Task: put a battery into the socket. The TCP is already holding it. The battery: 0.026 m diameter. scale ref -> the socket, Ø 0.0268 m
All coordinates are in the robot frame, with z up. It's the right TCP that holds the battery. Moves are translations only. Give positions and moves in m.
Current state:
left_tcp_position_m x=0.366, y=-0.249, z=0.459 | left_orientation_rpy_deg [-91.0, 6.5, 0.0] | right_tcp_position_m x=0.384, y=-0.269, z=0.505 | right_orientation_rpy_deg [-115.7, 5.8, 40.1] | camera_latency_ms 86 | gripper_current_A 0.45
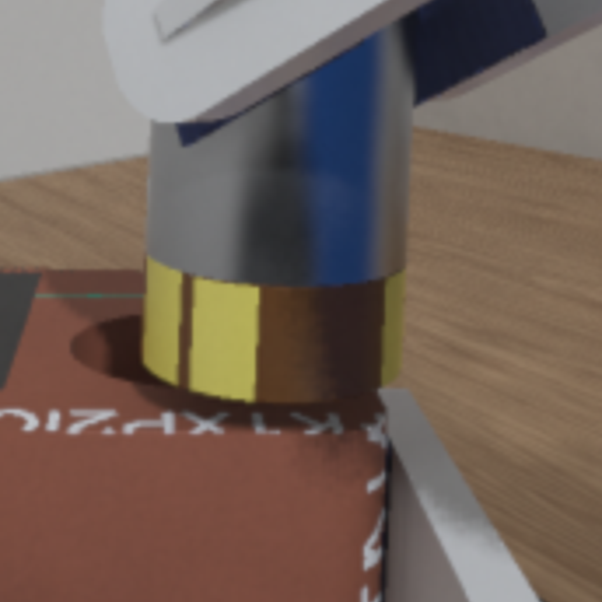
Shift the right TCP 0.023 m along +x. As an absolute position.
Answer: x=0.407, y=-0.269, z=0.505
